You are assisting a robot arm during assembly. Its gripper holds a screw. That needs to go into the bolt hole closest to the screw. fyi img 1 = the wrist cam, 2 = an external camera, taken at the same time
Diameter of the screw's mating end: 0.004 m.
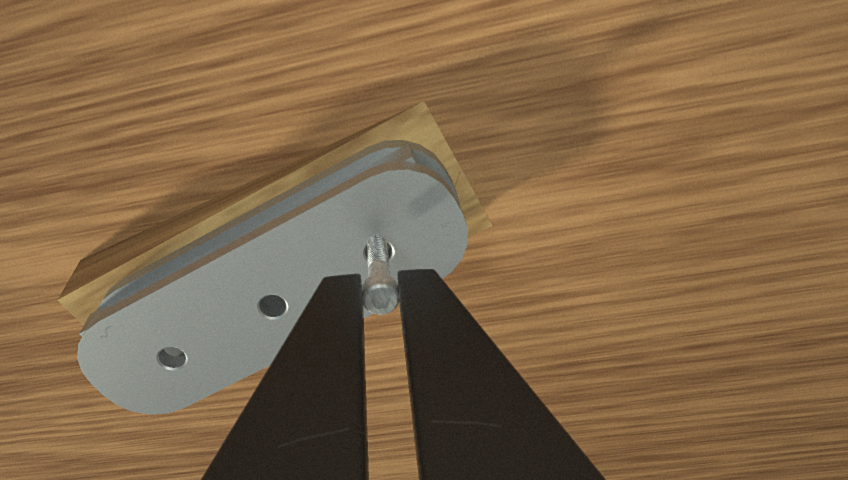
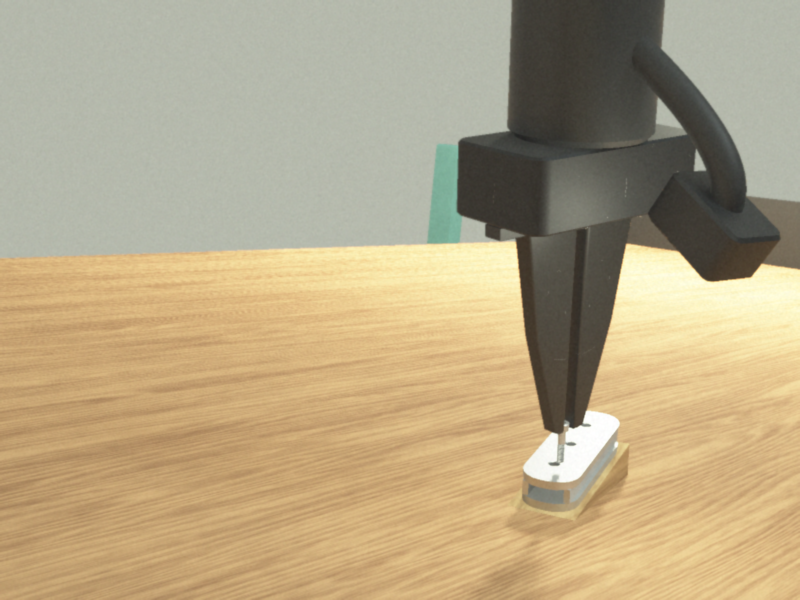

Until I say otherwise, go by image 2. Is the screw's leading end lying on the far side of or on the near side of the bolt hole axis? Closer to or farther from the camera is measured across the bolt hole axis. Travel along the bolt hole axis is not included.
near side

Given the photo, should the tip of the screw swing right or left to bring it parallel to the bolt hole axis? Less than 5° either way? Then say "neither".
neither

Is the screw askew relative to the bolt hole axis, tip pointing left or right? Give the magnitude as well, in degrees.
0°

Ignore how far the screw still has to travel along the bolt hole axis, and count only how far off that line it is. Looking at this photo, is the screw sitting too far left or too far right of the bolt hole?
It's sitting too far right.
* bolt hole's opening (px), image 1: [378, 252]
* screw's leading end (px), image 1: [376, 243]
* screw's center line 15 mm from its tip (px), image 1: [379, 285]
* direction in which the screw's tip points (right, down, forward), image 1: [-0.10, -0.49, 0.87]
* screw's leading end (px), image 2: [560, 461]
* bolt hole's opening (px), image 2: [554, 463]
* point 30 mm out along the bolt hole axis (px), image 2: [557, 405]
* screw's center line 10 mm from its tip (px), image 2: [561, 441]
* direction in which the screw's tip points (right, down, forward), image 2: [-0.01, 0.95, 0.31]
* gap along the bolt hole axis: 0.0026 m
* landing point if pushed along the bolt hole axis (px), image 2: [560, 466]
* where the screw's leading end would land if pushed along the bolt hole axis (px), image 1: [376, 236]
